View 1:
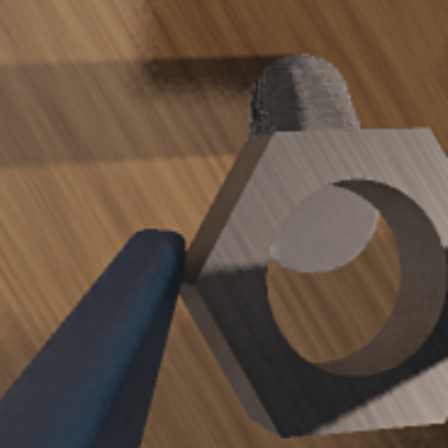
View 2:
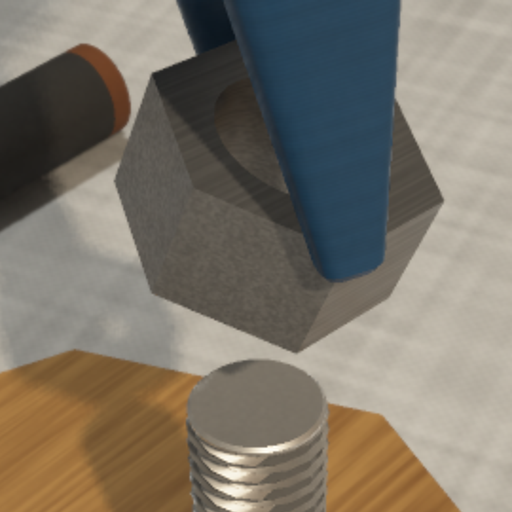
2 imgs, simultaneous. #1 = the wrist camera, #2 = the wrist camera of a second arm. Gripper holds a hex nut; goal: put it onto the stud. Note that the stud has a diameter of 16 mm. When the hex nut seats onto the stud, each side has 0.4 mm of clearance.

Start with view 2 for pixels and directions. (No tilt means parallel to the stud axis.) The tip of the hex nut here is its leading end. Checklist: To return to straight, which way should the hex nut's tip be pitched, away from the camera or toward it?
The tip should be pitched 6.9° toward the camera.

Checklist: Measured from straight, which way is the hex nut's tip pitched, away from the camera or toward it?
The tip is pitched 6.9° away from the camera.

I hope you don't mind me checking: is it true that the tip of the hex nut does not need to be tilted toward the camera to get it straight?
No

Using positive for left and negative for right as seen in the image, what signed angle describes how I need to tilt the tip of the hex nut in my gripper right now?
-20.4°

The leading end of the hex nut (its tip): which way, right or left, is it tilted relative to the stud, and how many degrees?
Left, 20.4°

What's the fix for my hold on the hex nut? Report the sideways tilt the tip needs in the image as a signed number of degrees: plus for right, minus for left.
20.4°
